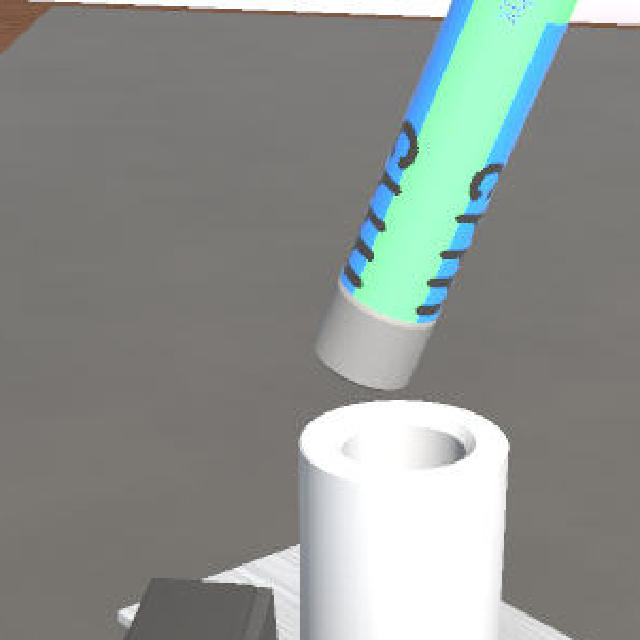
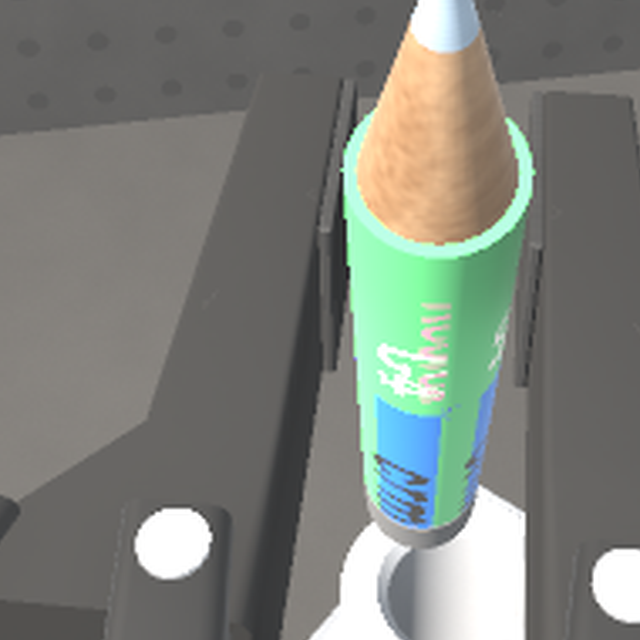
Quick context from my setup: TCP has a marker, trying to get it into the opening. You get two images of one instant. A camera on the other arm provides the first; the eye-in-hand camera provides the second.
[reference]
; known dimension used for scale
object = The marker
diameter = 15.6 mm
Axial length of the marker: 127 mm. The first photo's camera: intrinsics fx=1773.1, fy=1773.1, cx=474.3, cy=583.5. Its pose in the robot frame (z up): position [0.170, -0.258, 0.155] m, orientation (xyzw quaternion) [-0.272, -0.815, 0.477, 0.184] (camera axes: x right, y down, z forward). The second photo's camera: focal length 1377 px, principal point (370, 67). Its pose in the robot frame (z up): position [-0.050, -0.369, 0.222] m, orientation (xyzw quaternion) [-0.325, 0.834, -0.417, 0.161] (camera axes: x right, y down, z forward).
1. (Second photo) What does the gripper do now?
Tilt the marker's top 21.0 deg to the far side, pivoting on its leading end. Shift the marker 5.5 mm right and 5.7 mm to the near side. Then push it straight in.
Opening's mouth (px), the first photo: (404, 439)
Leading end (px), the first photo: (359, 365)
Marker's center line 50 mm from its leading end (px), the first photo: (489, 60)
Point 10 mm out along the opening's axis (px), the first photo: (405, 380)
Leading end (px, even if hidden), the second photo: (420, 494)
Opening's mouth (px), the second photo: (454, 588)
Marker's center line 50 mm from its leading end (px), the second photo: (427, 374)
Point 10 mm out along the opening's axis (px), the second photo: (457, 547)
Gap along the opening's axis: 13.6 mm
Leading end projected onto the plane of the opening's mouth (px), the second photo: (418, 550)
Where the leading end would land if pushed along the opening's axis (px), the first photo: (358, 448)
